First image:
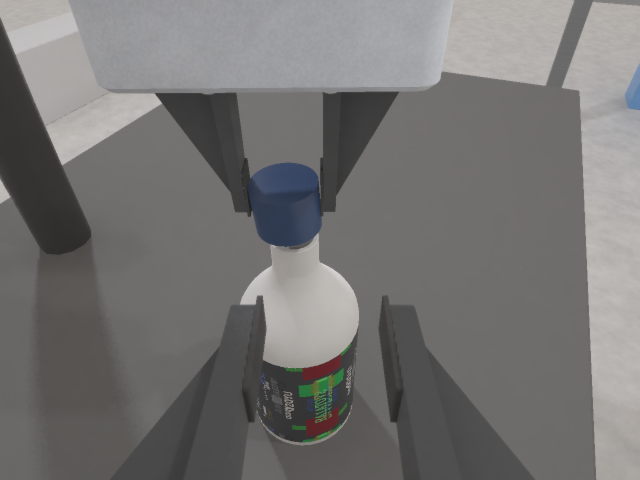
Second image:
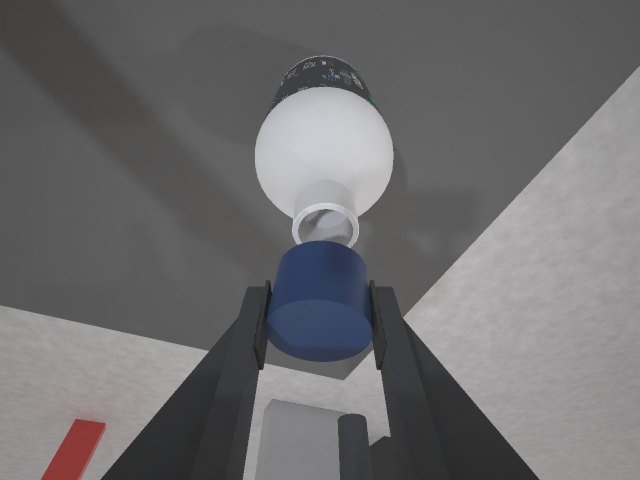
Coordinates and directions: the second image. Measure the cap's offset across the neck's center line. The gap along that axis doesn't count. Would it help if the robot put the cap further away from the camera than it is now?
No
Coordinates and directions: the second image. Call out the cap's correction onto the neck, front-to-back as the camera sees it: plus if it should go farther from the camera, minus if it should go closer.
-6.7 mm
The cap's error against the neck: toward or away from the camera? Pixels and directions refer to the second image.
Away
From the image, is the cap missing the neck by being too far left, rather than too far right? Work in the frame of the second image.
Yes
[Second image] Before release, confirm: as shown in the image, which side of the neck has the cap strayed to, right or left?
Left
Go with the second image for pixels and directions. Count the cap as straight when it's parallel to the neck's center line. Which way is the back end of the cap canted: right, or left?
It's canted left.
